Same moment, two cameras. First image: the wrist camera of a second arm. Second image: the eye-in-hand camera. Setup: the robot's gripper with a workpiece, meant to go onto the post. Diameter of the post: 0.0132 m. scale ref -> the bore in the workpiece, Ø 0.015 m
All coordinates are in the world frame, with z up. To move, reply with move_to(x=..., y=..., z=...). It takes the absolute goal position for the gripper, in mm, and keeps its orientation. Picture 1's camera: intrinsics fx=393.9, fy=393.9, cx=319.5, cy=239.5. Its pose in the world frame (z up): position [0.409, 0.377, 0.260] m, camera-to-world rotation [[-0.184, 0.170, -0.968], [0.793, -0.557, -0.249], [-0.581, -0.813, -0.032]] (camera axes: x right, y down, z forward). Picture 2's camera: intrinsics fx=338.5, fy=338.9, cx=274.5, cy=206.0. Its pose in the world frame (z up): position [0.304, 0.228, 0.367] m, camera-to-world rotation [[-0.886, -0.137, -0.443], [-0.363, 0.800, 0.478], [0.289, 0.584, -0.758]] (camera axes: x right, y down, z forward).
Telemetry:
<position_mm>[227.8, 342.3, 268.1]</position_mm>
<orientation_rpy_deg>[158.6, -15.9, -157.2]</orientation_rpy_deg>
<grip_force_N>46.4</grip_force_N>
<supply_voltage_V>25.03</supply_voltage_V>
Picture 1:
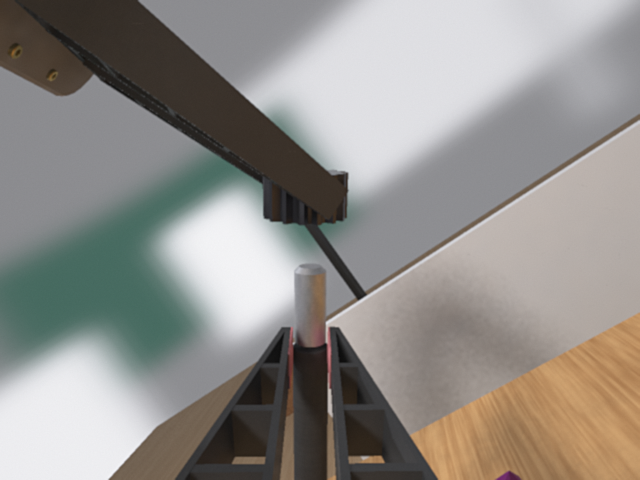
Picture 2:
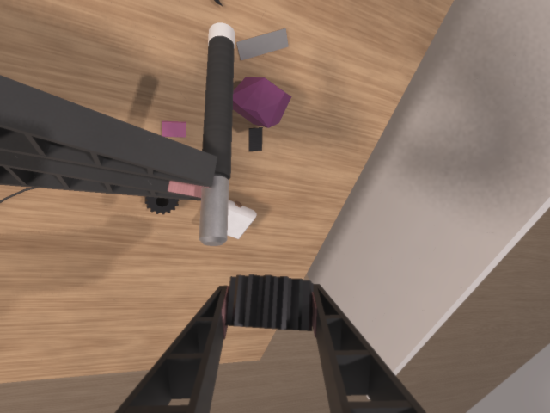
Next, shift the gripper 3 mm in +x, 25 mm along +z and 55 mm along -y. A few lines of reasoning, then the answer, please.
Now at [227.8, 342.3, 268.1]
Move by [3.0, -55.0, 25.0]
x: 227.8 + 3.0 = 230.8
y: 342.3 - 55.0 = 287.3
z: 268.1 + 25.0 = 293.1
So: move_to(x=230.8, y=287.3, z=293.1)
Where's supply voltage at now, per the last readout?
25.03 V
